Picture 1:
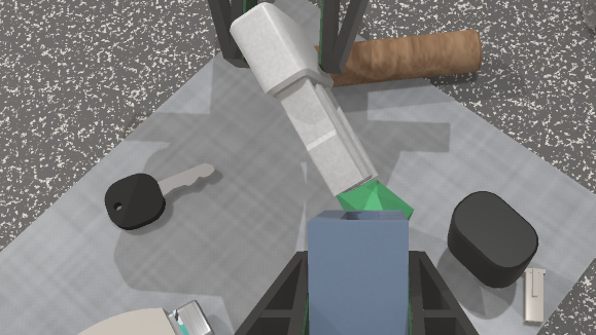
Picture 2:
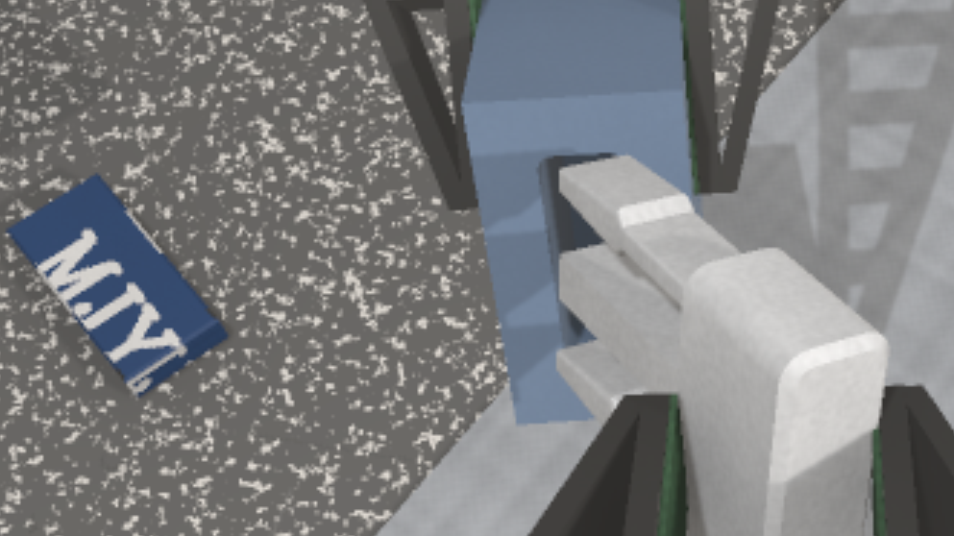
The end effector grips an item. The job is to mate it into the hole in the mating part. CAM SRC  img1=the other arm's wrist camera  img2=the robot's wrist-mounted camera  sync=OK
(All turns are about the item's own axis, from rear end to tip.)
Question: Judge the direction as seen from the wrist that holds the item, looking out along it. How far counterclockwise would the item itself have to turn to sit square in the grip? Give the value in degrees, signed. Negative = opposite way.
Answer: 8.9

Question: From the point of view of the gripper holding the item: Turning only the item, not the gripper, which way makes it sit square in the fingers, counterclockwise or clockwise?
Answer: Counterclockwise

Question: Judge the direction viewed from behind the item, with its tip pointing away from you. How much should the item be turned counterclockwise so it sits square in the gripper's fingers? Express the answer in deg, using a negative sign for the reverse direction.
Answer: 8.9
